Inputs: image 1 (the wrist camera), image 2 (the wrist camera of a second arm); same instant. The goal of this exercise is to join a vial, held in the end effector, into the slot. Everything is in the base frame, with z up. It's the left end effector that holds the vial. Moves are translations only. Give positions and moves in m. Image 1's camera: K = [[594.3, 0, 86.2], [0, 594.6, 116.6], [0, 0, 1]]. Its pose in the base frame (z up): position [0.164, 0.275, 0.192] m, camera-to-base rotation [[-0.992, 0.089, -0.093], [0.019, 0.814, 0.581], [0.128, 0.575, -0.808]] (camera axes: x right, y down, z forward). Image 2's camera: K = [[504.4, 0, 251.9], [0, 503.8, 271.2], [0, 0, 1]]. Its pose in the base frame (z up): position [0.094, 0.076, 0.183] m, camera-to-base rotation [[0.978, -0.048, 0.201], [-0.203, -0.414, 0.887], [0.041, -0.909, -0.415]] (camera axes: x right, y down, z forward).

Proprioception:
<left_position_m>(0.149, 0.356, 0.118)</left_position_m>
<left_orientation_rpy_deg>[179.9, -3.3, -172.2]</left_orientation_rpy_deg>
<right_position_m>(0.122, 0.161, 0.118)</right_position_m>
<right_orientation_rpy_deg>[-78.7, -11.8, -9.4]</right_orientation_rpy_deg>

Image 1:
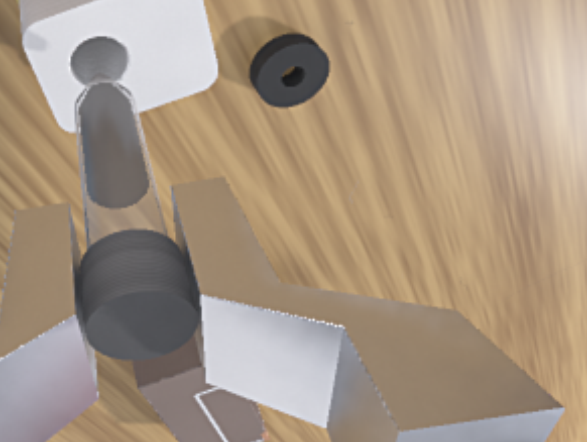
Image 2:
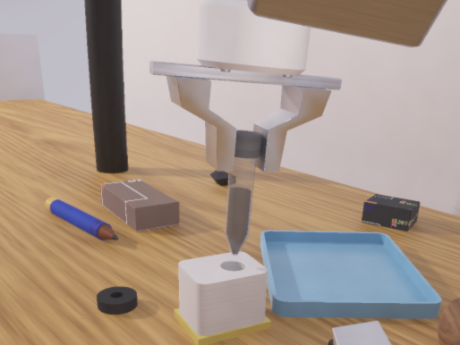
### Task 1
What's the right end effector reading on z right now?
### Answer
0.118

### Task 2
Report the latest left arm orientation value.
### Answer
[179.9, -3.3, -172.2]
